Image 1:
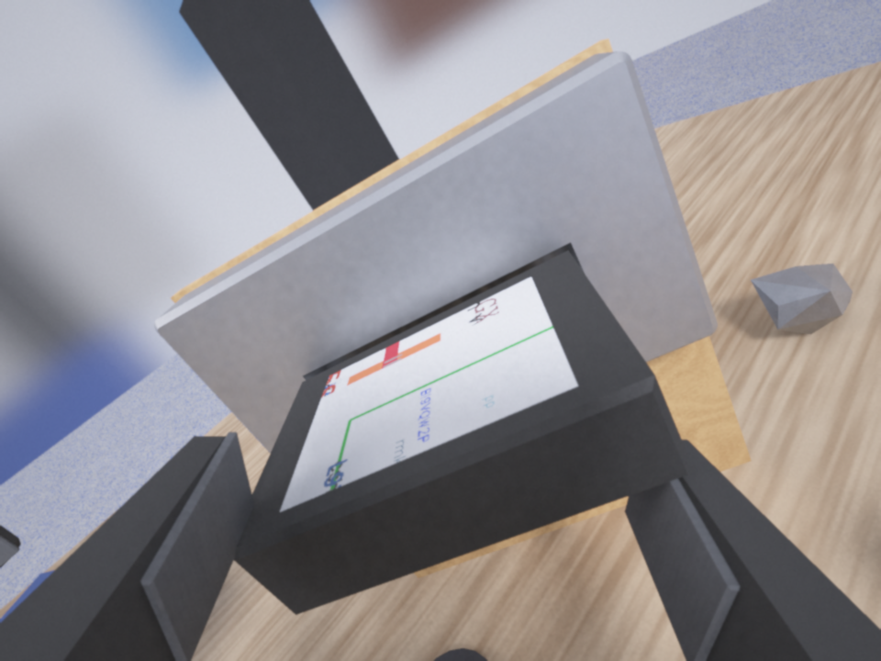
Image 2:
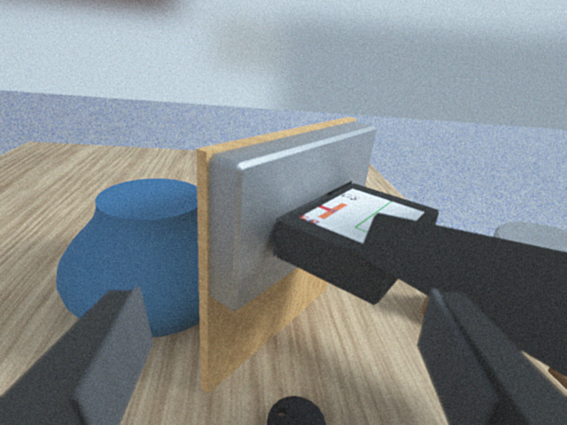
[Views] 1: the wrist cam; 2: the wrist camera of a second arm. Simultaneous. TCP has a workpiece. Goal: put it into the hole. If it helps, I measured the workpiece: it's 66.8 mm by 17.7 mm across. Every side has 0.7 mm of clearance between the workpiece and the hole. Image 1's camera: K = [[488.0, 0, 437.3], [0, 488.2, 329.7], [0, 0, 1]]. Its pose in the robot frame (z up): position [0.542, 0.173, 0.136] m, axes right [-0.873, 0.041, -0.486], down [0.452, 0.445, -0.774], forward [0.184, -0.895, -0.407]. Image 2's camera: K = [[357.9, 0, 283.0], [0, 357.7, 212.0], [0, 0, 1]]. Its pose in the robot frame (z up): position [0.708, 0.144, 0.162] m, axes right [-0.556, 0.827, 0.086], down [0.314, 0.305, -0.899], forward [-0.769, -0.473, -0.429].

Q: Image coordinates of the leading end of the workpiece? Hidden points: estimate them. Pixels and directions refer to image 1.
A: [444, 348]
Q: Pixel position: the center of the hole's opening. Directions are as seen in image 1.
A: [447, 346]
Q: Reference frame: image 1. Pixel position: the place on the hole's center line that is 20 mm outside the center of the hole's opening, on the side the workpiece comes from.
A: [447, 398]
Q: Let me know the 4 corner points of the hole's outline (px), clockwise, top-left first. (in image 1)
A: [302, 375], [570, 242], [603, 315], [347, 431]
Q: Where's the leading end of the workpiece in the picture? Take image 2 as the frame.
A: [317, 214]
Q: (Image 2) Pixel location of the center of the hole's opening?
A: [317, 214]
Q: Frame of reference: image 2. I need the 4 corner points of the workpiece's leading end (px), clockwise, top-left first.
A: [279, 221], [350, 184], [345, 209], [276, 252]
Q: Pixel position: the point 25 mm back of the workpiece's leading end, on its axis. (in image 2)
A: [363, 232]
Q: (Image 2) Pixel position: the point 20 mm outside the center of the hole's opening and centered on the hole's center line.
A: [353, 228]
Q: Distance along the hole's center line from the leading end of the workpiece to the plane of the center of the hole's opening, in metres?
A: 0.001 m
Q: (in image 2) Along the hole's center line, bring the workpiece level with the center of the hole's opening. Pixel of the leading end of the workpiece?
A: [316, 214]
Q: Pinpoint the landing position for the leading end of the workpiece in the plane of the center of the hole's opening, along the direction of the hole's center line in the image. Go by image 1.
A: [444, 347]
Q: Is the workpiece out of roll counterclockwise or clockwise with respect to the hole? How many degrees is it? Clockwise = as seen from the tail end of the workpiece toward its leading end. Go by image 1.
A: 0°
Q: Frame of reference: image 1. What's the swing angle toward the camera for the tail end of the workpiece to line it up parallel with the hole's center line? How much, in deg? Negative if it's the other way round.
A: 0
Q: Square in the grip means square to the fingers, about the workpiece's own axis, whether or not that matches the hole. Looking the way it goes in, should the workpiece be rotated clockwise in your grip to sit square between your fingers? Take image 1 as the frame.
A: Yes
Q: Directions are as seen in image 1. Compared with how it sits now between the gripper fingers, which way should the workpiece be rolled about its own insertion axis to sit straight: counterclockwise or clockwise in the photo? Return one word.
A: clockwise
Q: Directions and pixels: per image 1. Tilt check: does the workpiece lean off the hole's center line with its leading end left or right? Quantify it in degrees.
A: 0°
